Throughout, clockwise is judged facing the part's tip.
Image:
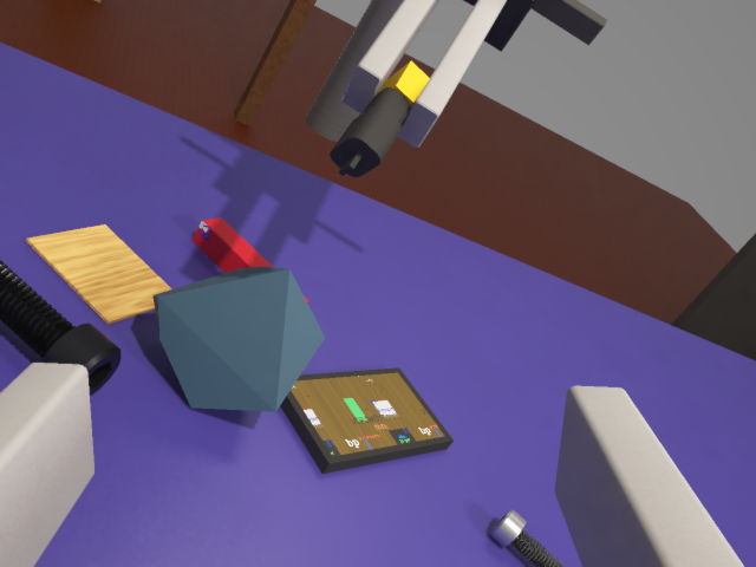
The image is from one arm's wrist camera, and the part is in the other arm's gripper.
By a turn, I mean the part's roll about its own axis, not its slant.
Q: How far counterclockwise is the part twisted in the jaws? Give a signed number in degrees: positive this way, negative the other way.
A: -15.9
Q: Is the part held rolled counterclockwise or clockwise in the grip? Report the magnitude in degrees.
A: clockwise, 15.9°
